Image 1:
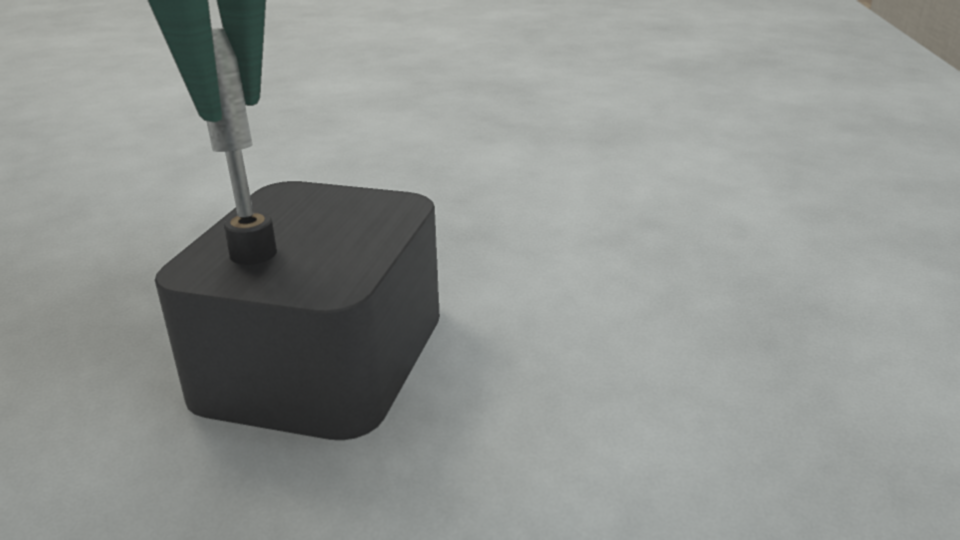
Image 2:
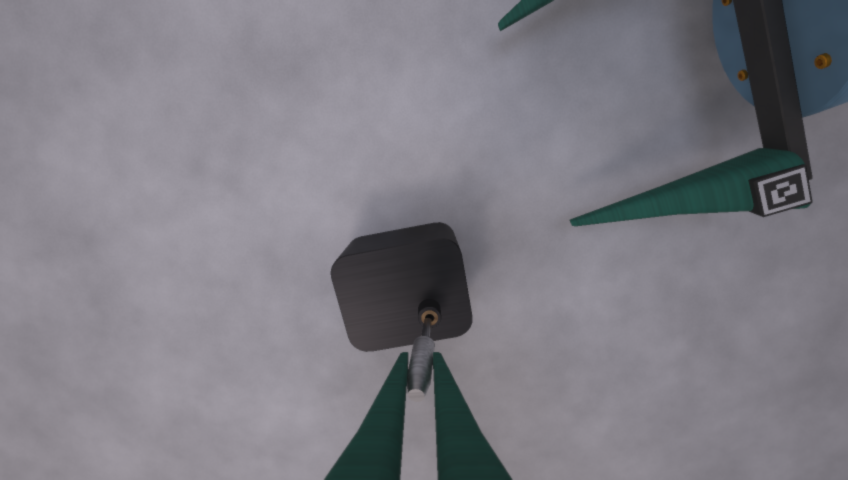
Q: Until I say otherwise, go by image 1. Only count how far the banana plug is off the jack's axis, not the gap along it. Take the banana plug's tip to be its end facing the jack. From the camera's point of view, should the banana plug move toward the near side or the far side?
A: Toward the near side.
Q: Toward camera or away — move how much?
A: 1.4 mm toward the camera.
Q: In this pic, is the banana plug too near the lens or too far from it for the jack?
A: Too far
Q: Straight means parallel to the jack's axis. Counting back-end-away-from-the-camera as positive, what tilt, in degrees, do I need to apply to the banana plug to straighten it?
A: -9 degrees
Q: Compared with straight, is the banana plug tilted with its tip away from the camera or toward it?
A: It's tilted with its tip toward the camera.
